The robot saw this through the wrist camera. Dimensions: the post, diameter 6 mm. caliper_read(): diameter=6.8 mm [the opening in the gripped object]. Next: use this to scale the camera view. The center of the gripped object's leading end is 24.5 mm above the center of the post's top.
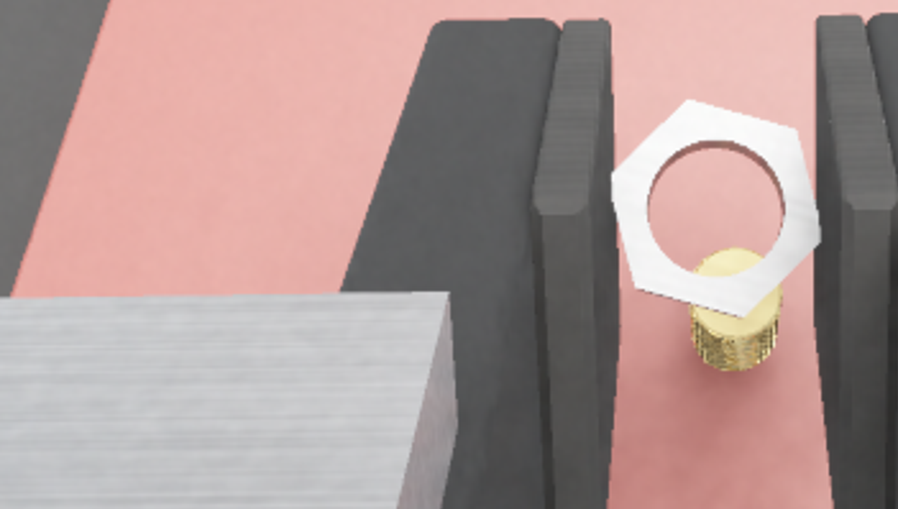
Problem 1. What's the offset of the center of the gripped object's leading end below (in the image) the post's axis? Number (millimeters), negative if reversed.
0
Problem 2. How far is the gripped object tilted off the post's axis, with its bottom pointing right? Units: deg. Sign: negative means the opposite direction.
-0.5
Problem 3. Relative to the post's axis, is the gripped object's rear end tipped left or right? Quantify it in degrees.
0.5° right
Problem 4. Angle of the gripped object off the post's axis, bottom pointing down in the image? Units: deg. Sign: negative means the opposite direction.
-7.9
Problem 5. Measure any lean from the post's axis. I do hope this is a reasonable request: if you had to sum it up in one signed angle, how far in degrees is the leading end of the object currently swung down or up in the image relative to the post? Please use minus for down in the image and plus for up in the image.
+7.9°
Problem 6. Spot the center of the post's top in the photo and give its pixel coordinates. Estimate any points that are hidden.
[735, 292]
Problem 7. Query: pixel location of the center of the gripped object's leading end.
[714, 214]
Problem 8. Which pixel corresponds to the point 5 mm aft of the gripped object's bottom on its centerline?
[715, 208]
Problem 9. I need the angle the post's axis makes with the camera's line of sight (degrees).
9.7
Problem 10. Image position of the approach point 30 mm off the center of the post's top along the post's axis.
[740, 189]
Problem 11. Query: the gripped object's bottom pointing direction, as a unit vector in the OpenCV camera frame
[0.00, 0.04, 1.00]
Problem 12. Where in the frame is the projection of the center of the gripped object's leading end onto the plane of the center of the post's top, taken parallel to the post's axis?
[715, 294]
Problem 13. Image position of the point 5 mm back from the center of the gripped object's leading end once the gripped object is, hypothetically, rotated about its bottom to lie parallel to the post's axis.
[714, 194]
